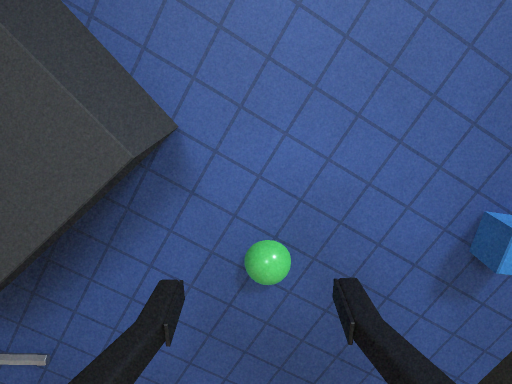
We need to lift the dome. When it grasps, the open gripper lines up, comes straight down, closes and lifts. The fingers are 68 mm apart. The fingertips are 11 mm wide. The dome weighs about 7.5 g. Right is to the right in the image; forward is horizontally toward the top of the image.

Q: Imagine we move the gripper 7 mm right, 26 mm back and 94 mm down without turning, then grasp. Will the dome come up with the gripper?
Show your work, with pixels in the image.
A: Open fingertips: (220, 243) and (312, 242)
Their height above the table: 8 mm
Way in: clear.
The fingers overlap it by 4 mm from their tips.
They meet a corner or a slope.
That's too steep for friction to hold.
Answer: No
